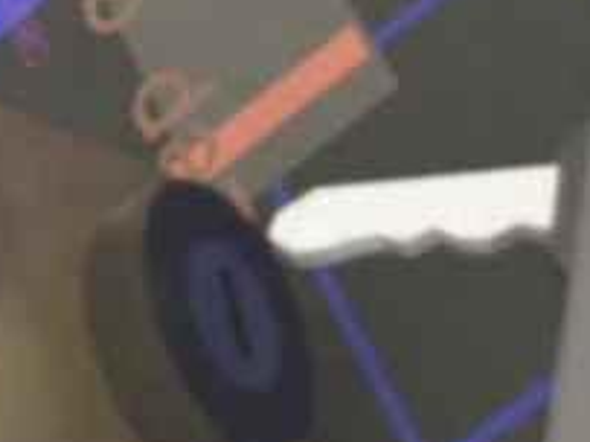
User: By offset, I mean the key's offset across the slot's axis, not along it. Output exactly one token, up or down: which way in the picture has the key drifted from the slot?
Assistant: up
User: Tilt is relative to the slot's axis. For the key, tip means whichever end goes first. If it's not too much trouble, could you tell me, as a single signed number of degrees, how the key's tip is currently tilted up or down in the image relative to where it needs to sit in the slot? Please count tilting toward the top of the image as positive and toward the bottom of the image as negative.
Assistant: +19.4°
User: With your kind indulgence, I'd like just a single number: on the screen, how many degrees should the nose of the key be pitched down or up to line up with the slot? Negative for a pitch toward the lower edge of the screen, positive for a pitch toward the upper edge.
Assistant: -19.4°
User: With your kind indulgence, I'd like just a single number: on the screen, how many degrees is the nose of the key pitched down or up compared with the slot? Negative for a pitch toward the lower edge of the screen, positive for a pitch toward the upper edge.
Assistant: +19.4°
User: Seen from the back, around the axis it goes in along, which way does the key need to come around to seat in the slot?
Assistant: Counterclockwise
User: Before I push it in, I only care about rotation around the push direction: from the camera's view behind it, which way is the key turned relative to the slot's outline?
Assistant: Clockwise
